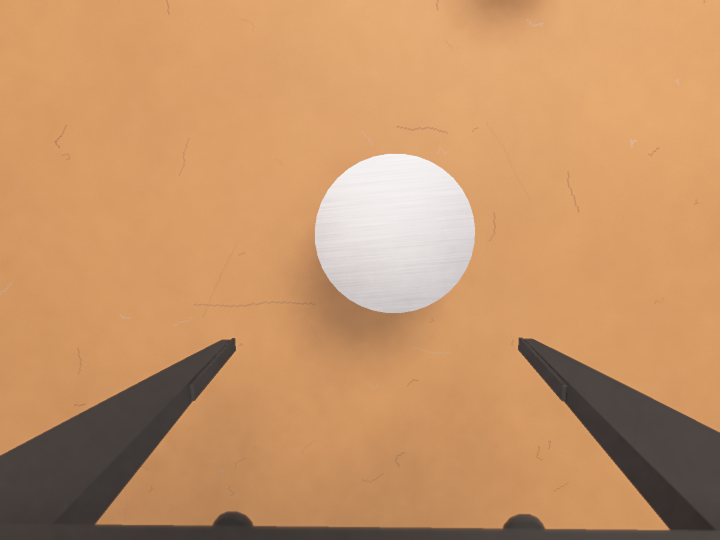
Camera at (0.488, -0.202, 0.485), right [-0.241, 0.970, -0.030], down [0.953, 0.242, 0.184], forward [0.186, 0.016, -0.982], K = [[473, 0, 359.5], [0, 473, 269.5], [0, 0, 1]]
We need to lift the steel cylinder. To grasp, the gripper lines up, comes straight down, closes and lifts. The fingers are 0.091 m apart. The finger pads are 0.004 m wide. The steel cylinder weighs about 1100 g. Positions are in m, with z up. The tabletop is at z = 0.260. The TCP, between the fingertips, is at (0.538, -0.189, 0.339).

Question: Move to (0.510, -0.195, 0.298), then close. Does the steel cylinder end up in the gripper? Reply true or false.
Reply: true

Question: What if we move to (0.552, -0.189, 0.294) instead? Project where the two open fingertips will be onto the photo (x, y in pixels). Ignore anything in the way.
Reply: (259, 338) and (476, 338)
